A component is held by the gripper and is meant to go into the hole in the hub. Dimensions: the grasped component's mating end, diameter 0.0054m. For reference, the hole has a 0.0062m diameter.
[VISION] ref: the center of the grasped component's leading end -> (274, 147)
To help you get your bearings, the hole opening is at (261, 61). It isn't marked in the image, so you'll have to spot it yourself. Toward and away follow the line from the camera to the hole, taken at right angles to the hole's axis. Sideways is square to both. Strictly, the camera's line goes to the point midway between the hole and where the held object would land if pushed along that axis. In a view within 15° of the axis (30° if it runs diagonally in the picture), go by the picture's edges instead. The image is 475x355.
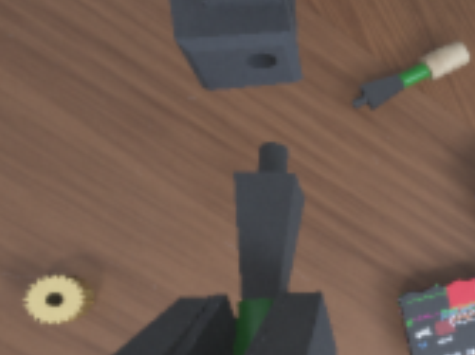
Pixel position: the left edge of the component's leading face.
(259, 146)
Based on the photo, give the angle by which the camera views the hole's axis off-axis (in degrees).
59
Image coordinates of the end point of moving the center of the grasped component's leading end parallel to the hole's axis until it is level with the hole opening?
(260, 60)
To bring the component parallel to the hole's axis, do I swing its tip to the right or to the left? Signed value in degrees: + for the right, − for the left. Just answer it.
-11
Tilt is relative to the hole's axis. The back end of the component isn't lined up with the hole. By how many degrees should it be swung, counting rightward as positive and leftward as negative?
+11°
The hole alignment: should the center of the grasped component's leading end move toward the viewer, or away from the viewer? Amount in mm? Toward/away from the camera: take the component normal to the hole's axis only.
0.1 mm away
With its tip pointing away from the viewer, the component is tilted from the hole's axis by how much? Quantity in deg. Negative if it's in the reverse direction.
0
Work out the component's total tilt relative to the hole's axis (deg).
11
